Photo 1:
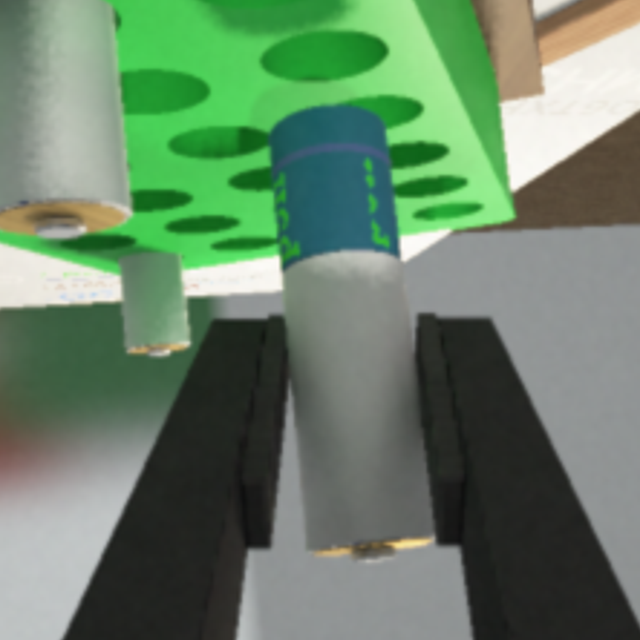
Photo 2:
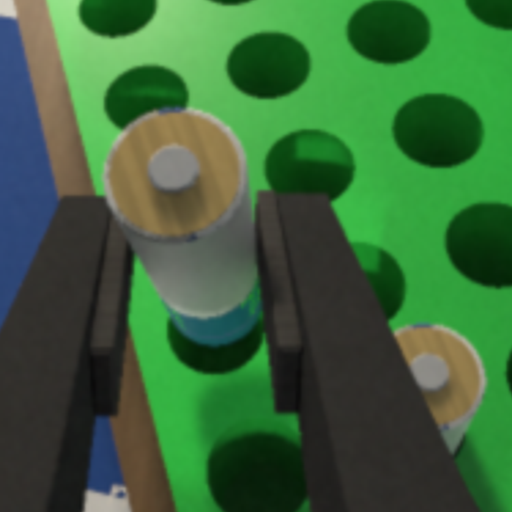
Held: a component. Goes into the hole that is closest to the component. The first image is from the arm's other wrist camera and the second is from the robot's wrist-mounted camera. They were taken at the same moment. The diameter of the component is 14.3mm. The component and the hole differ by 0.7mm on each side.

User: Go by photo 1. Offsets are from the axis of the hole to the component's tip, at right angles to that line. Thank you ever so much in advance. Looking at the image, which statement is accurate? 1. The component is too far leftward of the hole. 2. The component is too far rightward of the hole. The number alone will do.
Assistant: 1

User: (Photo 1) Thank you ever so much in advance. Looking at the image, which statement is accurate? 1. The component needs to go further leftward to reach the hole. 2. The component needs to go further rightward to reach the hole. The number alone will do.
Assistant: 2

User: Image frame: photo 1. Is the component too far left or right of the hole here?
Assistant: left

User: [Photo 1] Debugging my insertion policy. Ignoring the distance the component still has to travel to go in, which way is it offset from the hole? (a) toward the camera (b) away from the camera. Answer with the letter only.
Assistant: b

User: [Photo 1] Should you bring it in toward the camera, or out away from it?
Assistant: In toward the camera

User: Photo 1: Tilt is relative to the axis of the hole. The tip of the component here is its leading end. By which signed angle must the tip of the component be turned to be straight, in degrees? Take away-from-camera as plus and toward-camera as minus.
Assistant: -10°

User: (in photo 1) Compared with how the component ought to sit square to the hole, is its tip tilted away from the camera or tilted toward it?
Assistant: Away from the camera

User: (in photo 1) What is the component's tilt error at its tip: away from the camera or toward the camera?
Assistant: The tip is off by 10° away from the camera.
